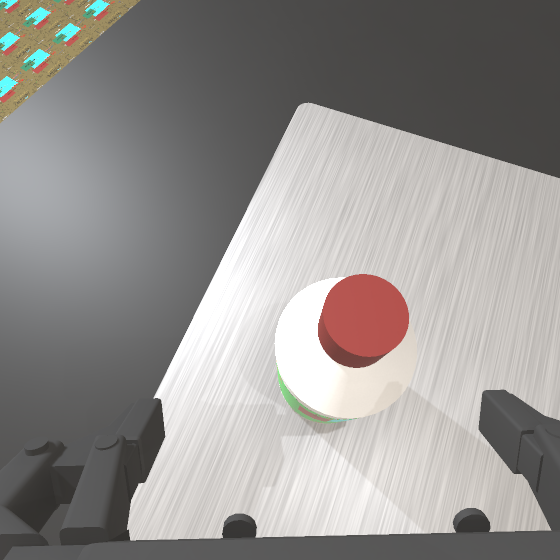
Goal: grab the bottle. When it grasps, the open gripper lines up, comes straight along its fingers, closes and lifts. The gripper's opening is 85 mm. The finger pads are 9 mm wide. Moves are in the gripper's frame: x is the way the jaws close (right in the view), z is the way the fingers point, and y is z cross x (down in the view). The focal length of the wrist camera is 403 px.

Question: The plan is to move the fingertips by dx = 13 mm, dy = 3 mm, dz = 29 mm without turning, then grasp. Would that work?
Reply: No.
